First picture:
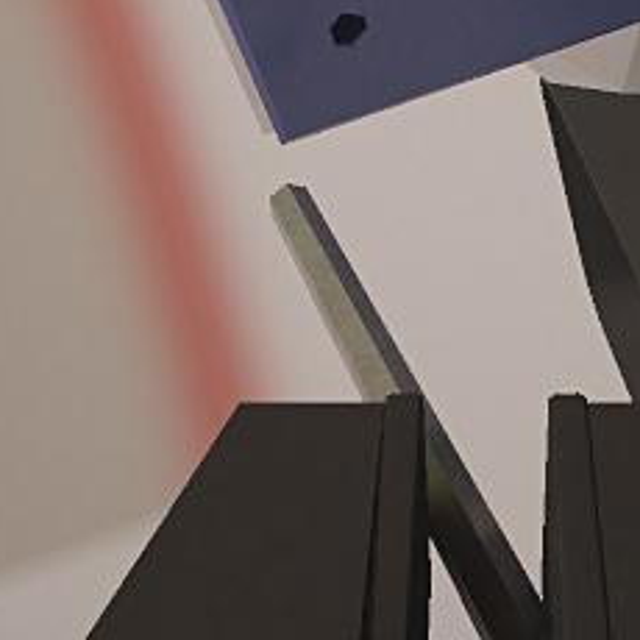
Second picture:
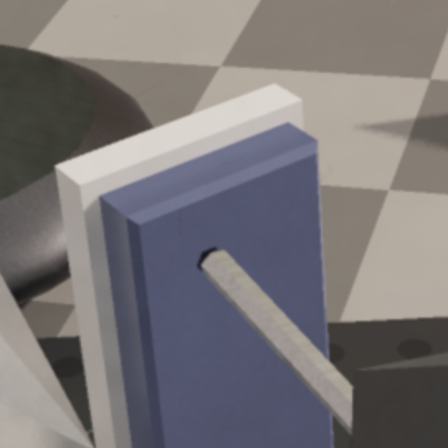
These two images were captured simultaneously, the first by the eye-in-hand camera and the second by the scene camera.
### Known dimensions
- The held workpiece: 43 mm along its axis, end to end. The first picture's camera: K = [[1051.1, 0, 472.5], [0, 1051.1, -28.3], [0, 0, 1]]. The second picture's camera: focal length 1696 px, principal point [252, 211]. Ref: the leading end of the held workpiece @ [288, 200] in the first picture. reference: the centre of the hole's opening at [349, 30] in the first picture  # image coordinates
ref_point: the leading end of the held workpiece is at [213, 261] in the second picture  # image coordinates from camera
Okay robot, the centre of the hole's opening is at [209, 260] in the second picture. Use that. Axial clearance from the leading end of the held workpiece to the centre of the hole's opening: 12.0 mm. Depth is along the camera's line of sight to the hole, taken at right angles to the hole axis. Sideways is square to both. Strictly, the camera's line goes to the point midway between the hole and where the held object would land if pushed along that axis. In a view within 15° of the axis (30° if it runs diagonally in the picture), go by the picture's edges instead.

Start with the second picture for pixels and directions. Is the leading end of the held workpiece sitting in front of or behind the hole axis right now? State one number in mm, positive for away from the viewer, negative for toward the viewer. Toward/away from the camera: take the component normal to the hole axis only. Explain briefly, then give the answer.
The second picture: tip at [213, 261], hole at [209, 260]
The first picture: tip at [288, 200], hole at [349, 30]
Let g be the gap along the axis, d the offset away from the second picture's camera, and s the offset downward in the second picture
s ≈ -0.2 mm
In the second picture it looks 0.4 mm out along the axis: 0.69 g + 0.73 d = 0.4
In the first picture it looks 12.4 mm out along the axis: 0.49 g - 0.61 d + 0.62 s = 12.4
Solving: g = 12.1 mm, d = -10.8 mm
=> -10.8
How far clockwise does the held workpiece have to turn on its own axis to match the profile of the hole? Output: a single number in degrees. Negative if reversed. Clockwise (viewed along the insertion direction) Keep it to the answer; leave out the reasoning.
-14
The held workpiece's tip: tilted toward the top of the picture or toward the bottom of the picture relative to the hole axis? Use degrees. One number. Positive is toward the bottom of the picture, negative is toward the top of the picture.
-8
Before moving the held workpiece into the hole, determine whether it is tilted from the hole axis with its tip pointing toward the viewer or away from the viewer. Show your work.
Tip at [213, 261]
20 mm back along its center line: [319, 375]
If it were straight, that would be at [319, 342]
The difference has a component of 23.7 px away from the viewer
At about 6.41 px/mm, that's 23.7 / 6.41 = 3.7 mm
Its tail end leans asin(3.7 / 20) = 11° that way, so its tip points toward the viewer
=> Toward
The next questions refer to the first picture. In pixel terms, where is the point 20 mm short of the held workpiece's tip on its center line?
[372, 357]
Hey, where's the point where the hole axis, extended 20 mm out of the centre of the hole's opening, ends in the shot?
[379, 161]
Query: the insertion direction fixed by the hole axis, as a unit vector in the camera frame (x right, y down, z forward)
[-0.21, -0.43, 0.88]
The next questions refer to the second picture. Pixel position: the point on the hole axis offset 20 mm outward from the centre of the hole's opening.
[306, 335]
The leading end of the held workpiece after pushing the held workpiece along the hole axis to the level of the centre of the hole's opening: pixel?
[156, 217]
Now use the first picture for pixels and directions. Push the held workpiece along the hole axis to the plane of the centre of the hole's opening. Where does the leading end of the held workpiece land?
[280, 119]
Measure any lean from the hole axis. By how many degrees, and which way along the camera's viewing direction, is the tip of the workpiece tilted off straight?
3° away from the camera
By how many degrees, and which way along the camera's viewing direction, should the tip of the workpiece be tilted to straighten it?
3° toward the camera
